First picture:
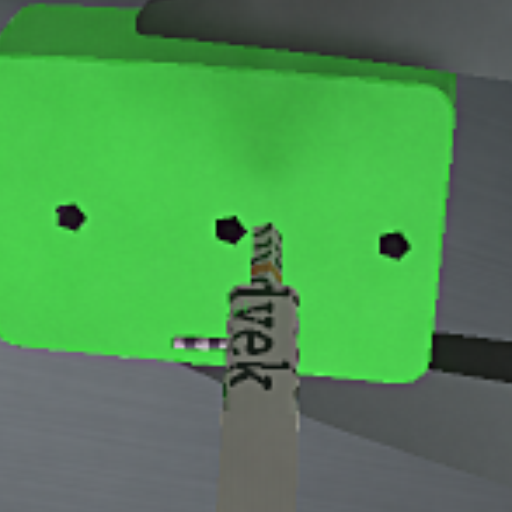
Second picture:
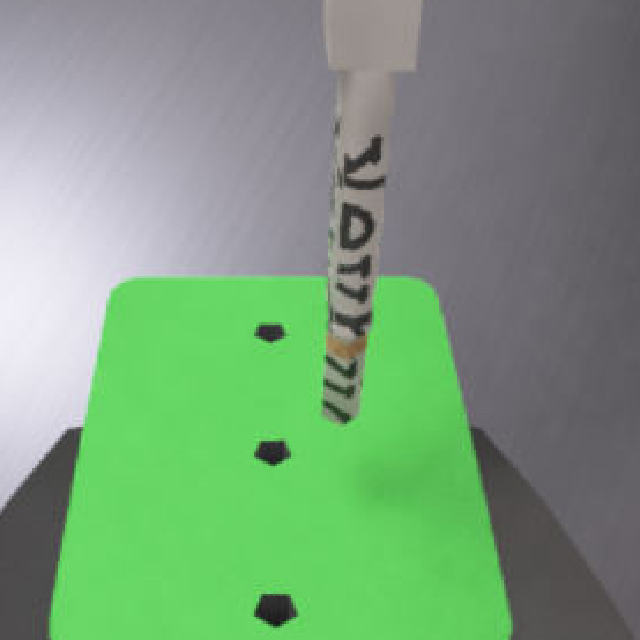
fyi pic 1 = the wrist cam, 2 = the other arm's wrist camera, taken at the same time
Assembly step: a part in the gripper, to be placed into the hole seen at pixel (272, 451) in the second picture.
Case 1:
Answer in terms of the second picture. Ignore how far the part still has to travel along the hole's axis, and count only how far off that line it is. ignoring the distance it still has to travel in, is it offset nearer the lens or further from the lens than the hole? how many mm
nearer the lens, 5.2 mm
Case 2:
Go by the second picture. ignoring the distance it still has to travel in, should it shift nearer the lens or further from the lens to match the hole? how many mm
further from the lens, 5.2 mm
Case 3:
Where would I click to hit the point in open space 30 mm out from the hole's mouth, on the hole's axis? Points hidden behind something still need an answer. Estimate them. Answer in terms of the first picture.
(185, 370)
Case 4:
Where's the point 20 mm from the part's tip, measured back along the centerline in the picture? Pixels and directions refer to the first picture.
(262, 334)
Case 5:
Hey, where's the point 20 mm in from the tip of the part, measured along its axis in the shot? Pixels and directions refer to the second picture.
(353, 240)
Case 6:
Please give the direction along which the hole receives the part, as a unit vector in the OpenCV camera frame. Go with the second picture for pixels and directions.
[0.00, 0.79, 0.61]
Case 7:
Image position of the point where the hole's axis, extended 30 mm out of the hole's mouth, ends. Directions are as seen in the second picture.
(277, 193)
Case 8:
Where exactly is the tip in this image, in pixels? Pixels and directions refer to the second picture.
(339, 412)
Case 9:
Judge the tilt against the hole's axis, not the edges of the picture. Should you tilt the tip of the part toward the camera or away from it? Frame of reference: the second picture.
toward
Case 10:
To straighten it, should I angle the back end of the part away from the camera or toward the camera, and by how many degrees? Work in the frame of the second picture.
Away from the camera, 7 degrees
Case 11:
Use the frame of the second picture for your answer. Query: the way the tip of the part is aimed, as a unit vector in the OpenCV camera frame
[0.01, 0.72, 0.70]
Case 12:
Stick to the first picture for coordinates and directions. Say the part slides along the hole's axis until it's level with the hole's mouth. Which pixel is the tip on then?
(278, 191)
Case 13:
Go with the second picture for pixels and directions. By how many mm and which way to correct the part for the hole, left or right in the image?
6.2 mm left
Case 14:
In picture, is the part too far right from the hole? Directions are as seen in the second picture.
Yes
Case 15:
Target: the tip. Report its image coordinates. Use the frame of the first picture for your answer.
(266, 235)
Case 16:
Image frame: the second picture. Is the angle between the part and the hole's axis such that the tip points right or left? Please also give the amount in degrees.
0 deg
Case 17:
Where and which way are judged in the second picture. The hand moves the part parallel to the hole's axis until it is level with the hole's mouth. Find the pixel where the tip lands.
(333, 492)
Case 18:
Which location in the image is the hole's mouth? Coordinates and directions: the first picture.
(229, 230)
